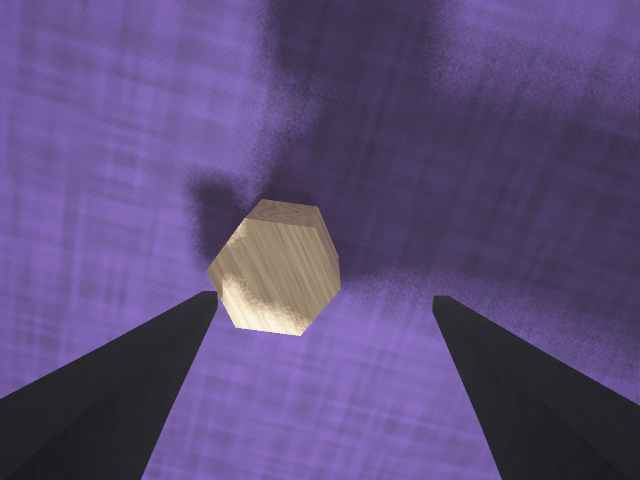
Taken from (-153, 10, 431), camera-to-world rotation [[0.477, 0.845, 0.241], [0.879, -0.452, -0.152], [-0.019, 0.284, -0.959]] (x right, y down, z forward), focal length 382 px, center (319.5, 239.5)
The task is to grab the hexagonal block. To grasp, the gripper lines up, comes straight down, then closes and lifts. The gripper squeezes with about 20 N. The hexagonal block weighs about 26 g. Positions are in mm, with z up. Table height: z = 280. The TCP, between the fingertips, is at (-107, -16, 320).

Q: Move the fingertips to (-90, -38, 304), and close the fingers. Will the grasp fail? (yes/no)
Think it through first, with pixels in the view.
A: Open fingertips: (203, 340) and (384, 343)
Their height above the table: 24 mm
Way in: clear.
Between the pads: nothing. They close 5 mm to the side of it.
Answer: yes

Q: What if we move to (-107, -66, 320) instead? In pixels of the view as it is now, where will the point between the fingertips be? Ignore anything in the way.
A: (194, 364)

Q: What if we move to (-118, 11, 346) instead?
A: (402, 259)
